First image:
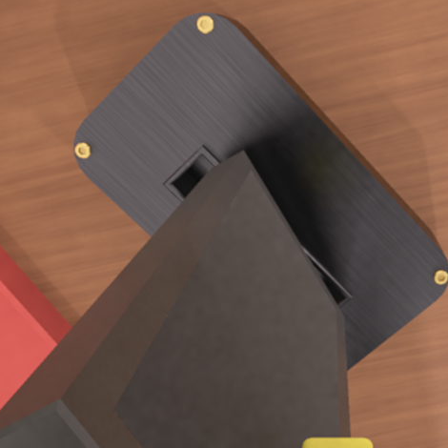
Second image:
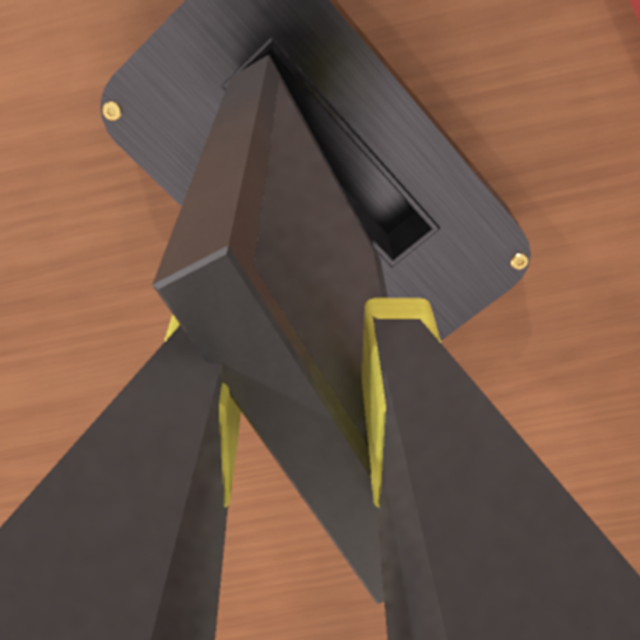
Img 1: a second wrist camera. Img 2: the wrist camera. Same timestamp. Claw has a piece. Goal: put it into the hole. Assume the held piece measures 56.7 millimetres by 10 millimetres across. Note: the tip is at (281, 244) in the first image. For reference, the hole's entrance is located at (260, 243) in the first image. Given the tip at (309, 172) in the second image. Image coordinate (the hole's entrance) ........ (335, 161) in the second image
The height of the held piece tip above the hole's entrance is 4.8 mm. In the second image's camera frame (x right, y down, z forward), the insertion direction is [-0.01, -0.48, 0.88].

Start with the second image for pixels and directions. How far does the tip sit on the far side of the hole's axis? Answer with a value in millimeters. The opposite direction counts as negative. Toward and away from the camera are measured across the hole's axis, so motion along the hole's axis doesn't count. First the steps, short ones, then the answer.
The second image: tip at (309, 172), hole at (335, 161)
The first image: tip at (281, 244), hole at (260, 243)
Let g be the gap along the axis, d the offset away from the second image's camera, and s the offset to the right in the second image
s ≈ -6.5 mm
In the second image it looks 1.9 mm out along the axis: 0.3 g + 0.95 d + 0.05 s = 1.9
In the first image it looks -1.3 mm out along the axis: 0.37 g - 0.86 d + 0.36 s = -1.3
Solving: g = 4.8 mm, d = 0.8 mm
Answer: +0.8
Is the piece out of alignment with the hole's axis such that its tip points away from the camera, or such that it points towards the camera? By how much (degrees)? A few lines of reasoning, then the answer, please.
If it were straight, the piece would be seen about 18° from end-on
It's seen about 18° from end-on
Its rear end leans 18 - 18 = 0°
Answer: 0°
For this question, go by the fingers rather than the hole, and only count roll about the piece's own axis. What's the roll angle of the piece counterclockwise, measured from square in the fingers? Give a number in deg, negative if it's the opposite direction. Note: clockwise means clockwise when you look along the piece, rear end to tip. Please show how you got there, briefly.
Across its tip, its midline runs from (293, 180) to (325, 163)
Square in the fingers, that would run from (291, 172) to (328, 172)
So it's rolled about 29° counterclockwise
Answer: +29
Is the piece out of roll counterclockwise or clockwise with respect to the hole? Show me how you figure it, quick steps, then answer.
Across its tip, its midline runs from (293, 180) to (325, 163)
Matched to the hole, that would run from (296, 184) to (323, 160)
So it's rolled about 14° clockwise
Answer: Clockwise
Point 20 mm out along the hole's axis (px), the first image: (251, 269)
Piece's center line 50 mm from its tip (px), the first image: (261, 332)
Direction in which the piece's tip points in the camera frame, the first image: [0.00, -0.31, 0.95]
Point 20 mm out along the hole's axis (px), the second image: (338, 188)
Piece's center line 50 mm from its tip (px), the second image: (310, 255)
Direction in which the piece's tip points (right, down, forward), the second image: [-0.01, -0.48, 0.88]
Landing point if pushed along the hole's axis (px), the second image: (309, 166)
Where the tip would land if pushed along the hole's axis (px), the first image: (282, 238)
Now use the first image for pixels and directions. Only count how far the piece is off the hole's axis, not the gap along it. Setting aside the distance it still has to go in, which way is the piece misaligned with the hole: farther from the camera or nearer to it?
Nearer
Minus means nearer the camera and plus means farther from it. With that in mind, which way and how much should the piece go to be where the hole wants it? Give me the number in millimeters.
+3.0 mm
